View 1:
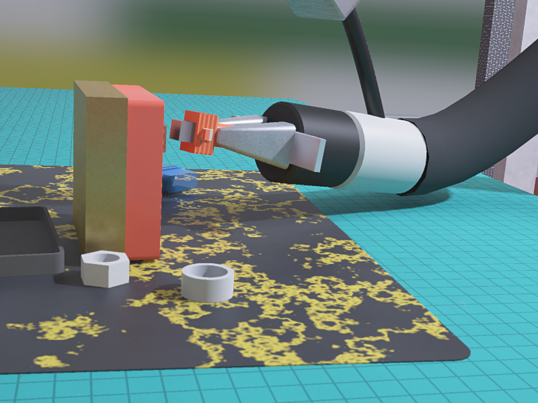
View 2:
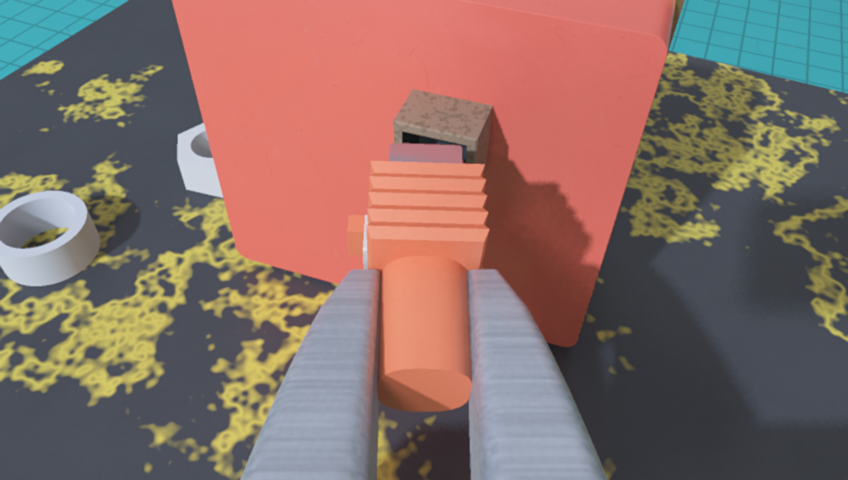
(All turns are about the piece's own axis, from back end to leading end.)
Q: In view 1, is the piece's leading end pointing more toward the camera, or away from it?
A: Toward

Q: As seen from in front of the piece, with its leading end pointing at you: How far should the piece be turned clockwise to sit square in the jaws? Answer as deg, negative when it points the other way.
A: 3

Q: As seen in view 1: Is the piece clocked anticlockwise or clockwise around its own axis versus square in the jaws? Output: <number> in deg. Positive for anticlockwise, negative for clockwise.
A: 3

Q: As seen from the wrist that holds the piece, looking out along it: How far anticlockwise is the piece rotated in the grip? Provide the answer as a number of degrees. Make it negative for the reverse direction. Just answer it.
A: -3
